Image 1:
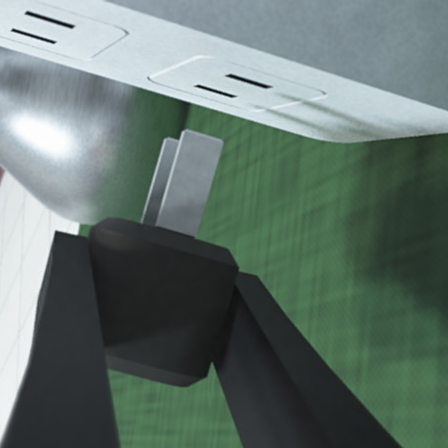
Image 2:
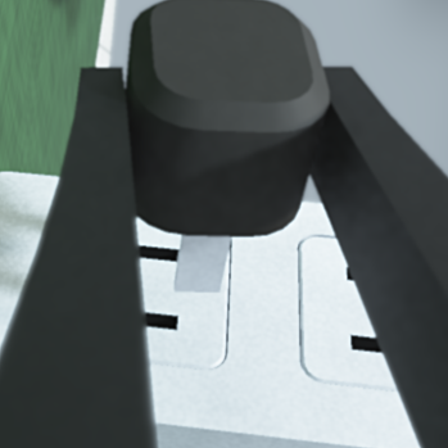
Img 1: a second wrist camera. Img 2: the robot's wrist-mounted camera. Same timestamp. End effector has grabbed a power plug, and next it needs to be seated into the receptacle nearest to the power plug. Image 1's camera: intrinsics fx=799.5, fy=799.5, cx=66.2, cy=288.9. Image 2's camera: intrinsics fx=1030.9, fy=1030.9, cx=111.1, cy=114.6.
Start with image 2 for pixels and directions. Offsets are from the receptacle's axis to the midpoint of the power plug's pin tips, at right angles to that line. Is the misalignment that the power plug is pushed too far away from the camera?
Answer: No

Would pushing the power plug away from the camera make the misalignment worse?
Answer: No

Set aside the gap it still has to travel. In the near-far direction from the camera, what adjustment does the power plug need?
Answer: Move it farther from the camera.

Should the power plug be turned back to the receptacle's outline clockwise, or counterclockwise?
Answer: clockwise

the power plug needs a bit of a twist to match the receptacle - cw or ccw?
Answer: cw

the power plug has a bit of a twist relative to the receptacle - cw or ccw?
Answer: ccw

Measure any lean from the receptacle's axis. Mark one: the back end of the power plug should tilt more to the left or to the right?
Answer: left

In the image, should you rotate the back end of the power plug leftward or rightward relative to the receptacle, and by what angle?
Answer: Leftward, 2°

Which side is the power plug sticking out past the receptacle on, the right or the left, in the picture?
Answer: right

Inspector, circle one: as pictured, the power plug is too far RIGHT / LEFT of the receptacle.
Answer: Right
